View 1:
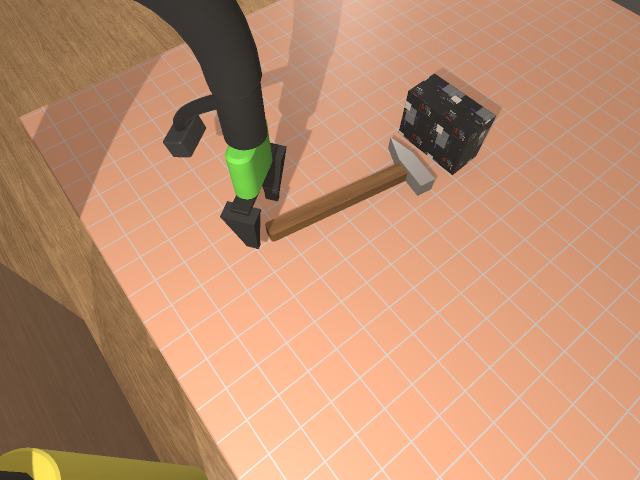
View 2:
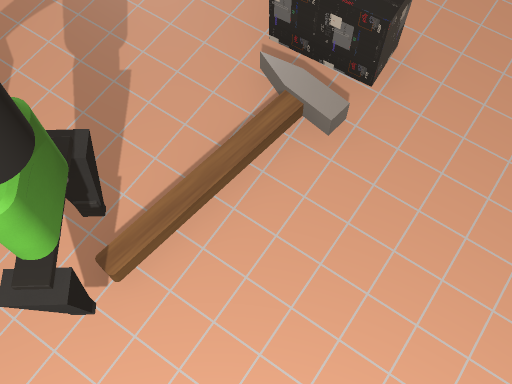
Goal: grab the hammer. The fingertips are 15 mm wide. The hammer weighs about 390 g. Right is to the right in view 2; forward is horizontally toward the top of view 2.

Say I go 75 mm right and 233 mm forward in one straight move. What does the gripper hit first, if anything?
Nothing
